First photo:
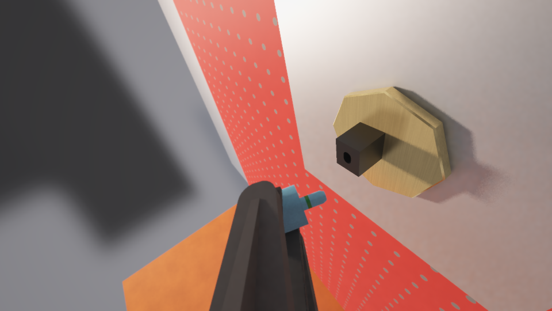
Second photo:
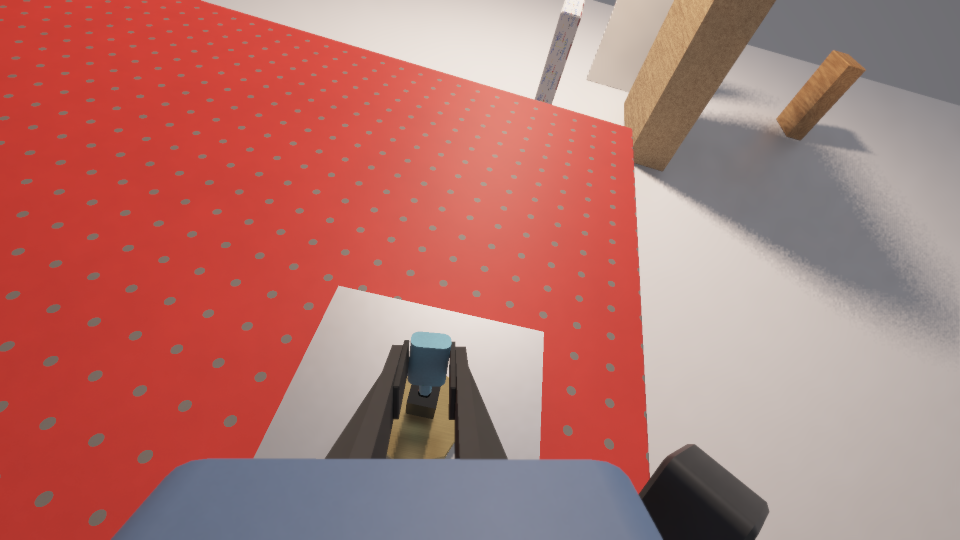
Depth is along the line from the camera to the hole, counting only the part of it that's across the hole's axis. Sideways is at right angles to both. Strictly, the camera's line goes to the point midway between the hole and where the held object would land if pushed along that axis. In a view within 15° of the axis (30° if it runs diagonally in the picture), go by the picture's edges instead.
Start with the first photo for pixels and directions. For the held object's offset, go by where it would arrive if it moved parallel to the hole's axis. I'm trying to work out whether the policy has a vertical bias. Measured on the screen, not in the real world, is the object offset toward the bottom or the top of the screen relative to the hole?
Bottom
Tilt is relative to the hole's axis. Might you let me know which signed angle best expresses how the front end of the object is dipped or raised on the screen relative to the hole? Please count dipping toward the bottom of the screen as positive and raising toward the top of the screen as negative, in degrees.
+16°
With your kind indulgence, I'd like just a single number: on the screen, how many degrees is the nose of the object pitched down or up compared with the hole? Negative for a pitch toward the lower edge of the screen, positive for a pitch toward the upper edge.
-16°
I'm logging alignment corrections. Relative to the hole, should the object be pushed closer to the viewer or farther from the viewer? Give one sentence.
It should be pushed farther from the viewer.
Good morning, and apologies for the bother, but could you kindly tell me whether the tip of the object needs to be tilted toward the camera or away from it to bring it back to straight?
Away
